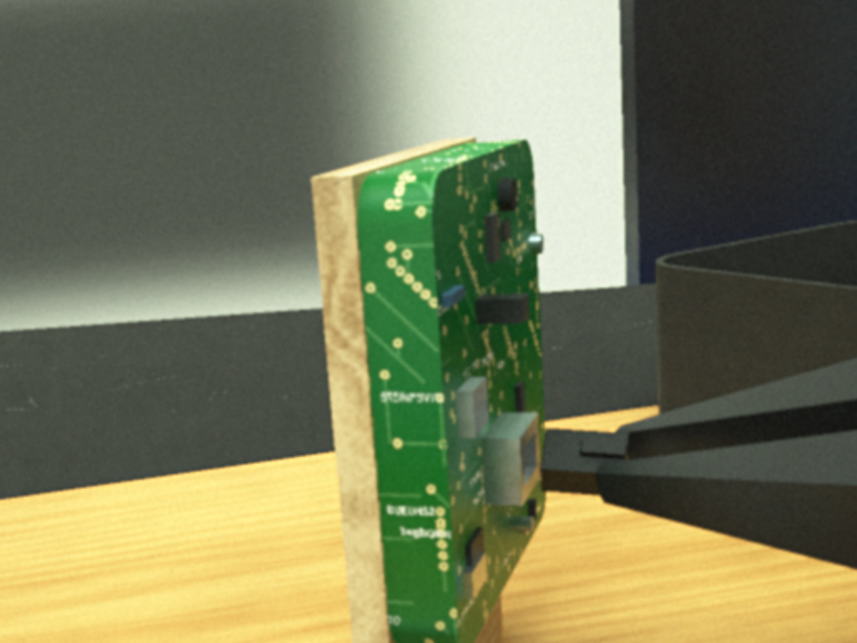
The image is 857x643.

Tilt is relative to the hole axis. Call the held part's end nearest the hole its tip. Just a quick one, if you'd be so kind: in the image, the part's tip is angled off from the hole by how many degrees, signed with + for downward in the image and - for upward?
-2.8°

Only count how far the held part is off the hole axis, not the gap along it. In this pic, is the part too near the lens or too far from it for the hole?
Too far

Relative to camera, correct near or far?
Near

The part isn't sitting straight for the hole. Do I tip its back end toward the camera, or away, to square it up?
Toward
